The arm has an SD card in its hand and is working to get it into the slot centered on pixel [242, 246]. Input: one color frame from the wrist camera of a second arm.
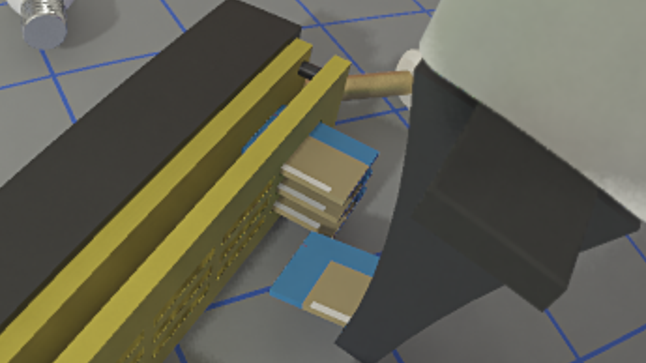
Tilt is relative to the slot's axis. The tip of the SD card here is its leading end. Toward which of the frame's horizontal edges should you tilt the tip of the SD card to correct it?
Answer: Toward the top edge

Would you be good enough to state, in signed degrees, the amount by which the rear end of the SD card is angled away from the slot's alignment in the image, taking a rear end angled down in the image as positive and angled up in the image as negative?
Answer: -7°

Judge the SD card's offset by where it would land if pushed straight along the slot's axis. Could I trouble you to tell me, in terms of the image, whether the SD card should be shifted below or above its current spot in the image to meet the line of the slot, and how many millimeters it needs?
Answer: Below, 3 mm

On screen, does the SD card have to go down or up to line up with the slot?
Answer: Down

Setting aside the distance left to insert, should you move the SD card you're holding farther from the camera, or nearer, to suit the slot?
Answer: Farther

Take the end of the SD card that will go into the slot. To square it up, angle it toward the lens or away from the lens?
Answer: Toward the lens
